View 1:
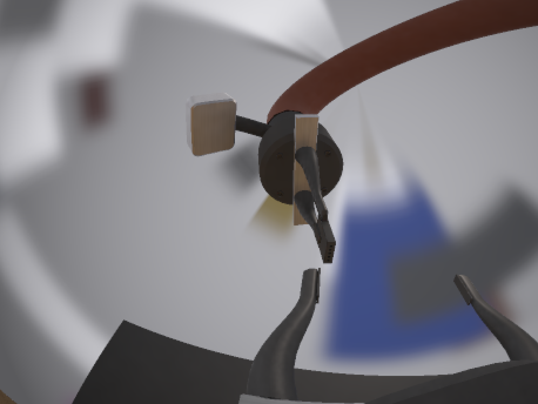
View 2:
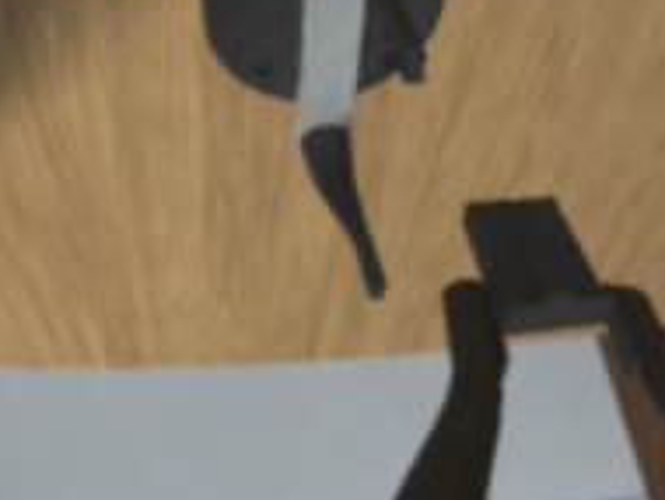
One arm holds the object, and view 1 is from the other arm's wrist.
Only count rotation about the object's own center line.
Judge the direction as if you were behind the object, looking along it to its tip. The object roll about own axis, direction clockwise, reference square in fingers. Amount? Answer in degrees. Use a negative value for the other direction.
-5
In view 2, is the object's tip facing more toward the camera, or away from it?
away
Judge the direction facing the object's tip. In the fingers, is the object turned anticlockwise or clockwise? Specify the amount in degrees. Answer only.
5° clockwise
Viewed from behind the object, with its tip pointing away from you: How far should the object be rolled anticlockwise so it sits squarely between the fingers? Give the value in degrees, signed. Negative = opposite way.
-5
